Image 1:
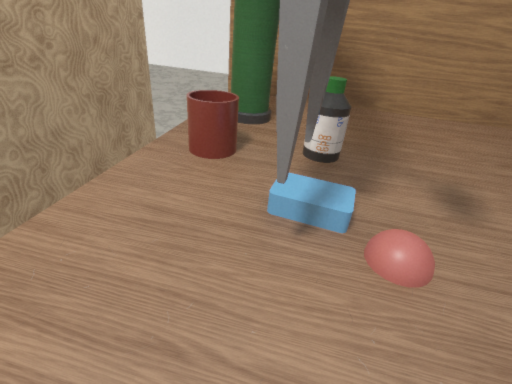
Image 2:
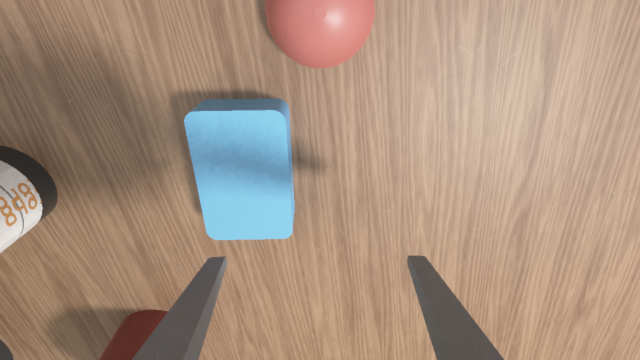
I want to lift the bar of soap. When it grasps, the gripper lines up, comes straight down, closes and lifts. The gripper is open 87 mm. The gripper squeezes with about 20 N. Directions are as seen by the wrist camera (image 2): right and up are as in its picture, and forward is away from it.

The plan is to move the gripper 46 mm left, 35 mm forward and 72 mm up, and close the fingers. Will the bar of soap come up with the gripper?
Yes.
